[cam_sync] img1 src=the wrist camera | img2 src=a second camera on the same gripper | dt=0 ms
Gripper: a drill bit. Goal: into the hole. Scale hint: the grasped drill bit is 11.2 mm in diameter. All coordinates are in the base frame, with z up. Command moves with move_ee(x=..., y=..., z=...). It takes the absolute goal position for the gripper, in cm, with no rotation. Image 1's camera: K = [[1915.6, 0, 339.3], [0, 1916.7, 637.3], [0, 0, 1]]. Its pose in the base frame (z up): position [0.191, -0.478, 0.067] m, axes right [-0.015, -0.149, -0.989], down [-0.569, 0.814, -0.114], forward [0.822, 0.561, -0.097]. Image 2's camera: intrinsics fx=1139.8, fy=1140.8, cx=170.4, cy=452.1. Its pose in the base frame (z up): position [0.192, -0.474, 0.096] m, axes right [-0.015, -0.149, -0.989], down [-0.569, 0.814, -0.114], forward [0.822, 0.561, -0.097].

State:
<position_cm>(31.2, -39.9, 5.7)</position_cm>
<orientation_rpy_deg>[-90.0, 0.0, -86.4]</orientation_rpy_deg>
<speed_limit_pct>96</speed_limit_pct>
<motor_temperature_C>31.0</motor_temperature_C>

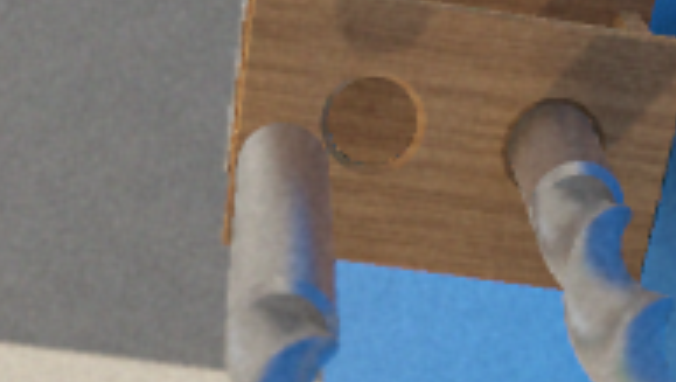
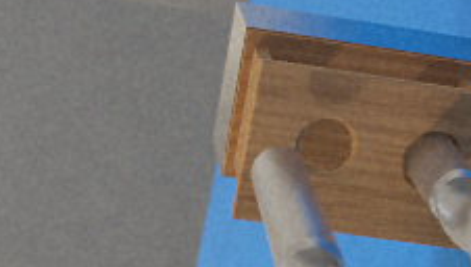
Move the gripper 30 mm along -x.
move_ee(x=28.2, y=-39.9, z=5.7)
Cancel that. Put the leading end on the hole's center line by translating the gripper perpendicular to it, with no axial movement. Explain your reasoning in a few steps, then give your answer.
Now at (31.2, -39.9, 5.7)
Move by (0.0, -0.4, -1.1)
x: 31.2 + 0.0 = 31.2
y: -39.9 - 0.4 = -40.3
z: 5.7 - 1.1 = 4.6
So: move_ee(x=31.2, y=-40.3, z=4.6)
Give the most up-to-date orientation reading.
[-90.0, 0.0, -86.4]
